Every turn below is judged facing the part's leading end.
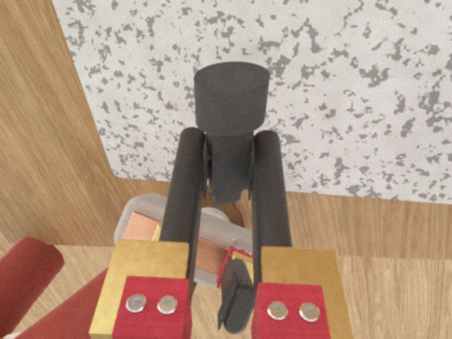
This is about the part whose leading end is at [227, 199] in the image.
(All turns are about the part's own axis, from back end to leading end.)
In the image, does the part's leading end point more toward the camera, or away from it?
away
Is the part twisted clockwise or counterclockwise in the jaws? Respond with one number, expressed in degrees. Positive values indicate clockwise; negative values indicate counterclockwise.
17.3
